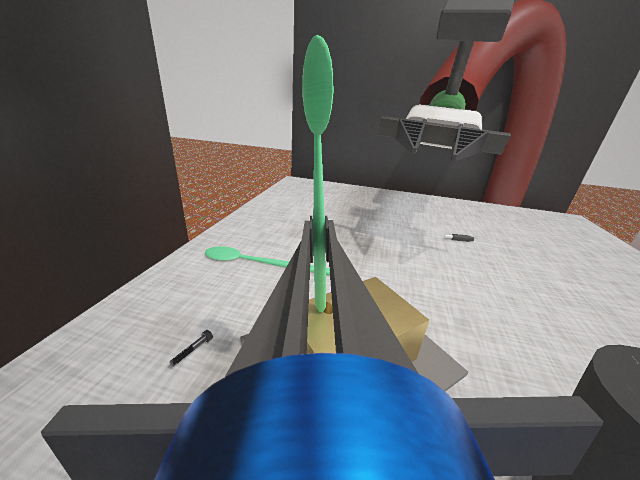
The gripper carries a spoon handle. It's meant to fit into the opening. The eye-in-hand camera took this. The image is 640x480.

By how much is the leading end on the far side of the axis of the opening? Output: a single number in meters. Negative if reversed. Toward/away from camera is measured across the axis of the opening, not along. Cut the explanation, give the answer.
-0.0029
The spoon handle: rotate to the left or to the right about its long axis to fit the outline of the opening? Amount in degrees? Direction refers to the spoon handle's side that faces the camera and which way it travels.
Right, 1°
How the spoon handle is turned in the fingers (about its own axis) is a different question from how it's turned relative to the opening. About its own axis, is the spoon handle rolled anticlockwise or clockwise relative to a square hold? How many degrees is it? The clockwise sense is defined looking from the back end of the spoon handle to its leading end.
Anticlockwise, 30°
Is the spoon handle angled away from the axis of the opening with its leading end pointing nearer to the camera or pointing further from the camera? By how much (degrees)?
Nearer, 3°
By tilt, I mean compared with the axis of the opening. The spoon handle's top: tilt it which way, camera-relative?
Toward the camera.
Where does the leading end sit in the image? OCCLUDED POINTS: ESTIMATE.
x=320, y=309
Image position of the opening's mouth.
x=327, y=307
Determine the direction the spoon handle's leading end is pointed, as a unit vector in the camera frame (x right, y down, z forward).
[0.01, 0.92, 0.39]
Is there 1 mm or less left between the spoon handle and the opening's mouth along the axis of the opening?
Yes
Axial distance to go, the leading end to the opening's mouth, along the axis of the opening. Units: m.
0.0004 m
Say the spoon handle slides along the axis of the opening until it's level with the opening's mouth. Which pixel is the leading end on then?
x=320, y=310
